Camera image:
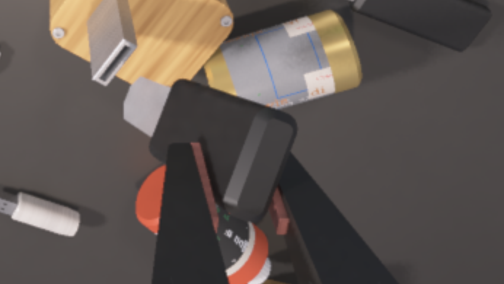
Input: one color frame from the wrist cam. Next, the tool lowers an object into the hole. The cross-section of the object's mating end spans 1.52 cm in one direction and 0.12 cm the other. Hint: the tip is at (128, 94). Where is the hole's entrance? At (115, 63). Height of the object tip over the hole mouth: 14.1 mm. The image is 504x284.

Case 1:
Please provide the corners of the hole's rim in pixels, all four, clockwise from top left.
(125, 44), (132, 48), (105, 82), (98, 78)

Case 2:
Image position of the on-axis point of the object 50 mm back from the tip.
(171, 117)

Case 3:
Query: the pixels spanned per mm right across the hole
2.8

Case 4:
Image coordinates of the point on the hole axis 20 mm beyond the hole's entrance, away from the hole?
(120, 96)

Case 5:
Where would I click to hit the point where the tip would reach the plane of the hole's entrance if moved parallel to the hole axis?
(124, 72)

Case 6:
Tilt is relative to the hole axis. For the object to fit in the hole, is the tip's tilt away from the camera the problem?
Yes

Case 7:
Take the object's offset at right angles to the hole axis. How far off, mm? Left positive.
-3 mm

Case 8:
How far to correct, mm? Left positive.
3 mm

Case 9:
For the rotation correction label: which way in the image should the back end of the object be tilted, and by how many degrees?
Left, 12.3°

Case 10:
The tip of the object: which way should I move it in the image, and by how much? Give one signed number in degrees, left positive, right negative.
-12.3°

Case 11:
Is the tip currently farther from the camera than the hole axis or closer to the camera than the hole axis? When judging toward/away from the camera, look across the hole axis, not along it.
Farther

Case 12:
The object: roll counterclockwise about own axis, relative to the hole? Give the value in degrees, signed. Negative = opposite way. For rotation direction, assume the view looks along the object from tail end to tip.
7.7

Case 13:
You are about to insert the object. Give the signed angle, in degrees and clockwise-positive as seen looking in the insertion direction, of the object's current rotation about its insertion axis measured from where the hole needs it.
-7.7°

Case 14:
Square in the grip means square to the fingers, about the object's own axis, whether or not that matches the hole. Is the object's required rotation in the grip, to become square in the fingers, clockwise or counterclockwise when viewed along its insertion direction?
Counterclockwise

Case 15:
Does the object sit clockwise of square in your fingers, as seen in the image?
Yes

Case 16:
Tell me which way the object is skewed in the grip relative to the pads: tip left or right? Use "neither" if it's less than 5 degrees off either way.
Left
